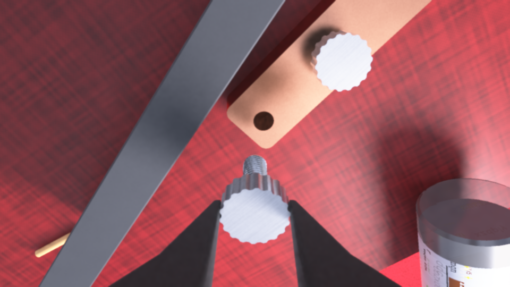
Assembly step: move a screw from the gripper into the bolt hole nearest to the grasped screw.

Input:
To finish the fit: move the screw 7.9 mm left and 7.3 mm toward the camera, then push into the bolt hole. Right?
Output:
No. That move goes the wrong way. Tilt the screw's tail end 5° right, pivoting on its tip. Shift the screw 7.9 mm right and 7.3 mm toward the camera. Then push it straight in.
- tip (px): (254, 164)
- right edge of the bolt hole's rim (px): (273, 119)
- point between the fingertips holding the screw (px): (255, 204)
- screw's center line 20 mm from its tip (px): (254, 192)
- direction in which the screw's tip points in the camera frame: [0.00, -0.47, 0.88]
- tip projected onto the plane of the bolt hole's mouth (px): (250, 137)
